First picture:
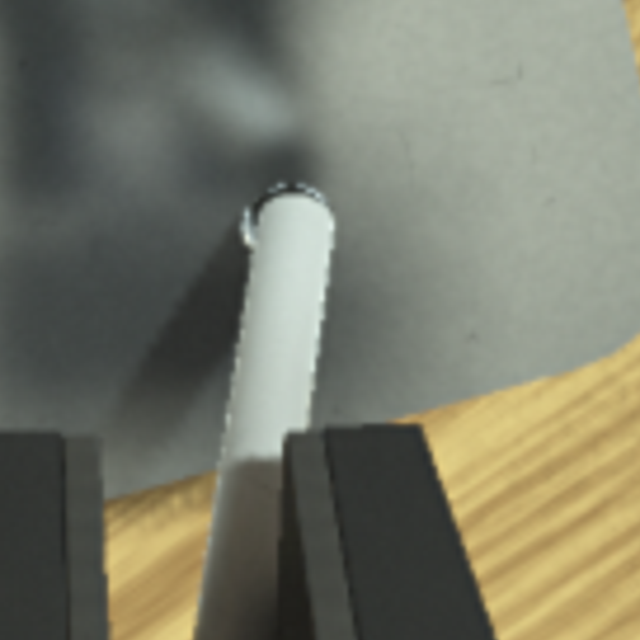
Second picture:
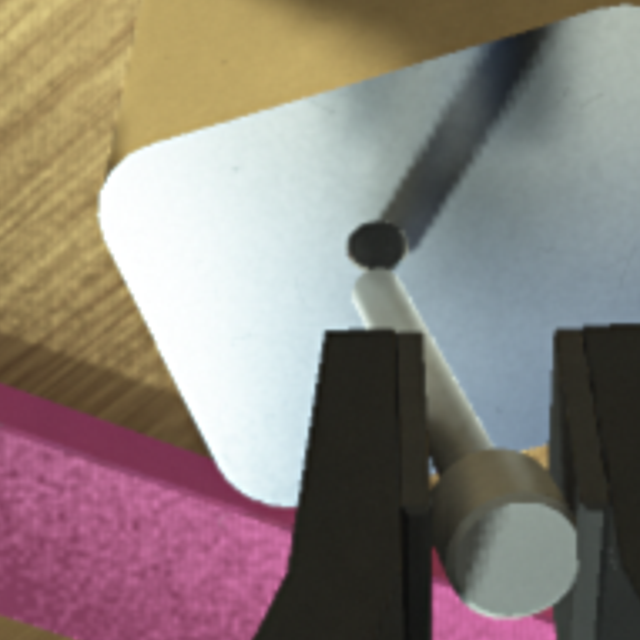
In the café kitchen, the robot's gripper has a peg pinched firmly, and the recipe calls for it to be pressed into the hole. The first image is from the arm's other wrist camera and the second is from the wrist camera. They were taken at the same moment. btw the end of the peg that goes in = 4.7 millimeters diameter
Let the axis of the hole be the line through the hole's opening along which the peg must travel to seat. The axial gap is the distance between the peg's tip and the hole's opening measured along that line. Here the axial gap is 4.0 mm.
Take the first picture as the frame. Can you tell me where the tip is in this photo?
(295, 222)
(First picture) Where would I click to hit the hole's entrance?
(288, 225)
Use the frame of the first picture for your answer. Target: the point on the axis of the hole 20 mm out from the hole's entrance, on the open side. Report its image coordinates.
(317, 392)
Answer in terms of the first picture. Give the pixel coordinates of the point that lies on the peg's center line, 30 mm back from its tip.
(242, 587)
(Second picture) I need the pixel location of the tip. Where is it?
(377, 292)
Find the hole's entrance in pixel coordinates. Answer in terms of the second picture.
(377, 247)
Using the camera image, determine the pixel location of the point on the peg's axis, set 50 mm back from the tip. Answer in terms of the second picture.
(506, 539)
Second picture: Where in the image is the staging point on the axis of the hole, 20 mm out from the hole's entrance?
(379, 375)
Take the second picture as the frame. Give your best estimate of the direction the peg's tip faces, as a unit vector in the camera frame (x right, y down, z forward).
[-0.17, -0.41, 0.90]
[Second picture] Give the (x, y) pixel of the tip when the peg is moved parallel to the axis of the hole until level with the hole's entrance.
(377, 269)
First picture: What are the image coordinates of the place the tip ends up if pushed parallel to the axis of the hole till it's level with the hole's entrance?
(290, 192)
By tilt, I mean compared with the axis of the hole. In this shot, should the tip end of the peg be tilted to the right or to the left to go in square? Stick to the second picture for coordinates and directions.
It should be tilted to the right.
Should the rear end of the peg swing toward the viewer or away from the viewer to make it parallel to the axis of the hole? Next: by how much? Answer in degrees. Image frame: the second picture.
away, 14°
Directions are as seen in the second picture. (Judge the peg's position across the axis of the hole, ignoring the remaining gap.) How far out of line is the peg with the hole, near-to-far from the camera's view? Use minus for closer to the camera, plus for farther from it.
+2 mm
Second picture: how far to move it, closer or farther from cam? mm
closer, 2 mm
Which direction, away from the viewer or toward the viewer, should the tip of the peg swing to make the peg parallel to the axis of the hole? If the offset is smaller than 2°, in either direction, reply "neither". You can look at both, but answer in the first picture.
away
